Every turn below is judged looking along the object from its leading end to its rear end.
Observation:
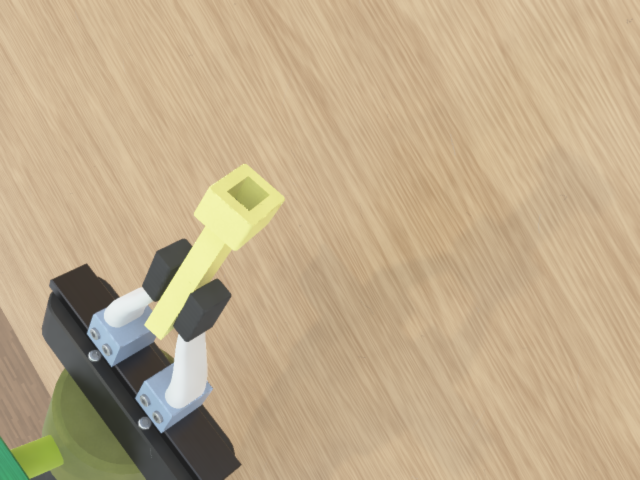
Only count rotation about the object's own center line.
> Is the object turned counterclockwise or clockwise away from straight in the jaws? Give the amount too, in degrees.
Counterclockwise, 12°
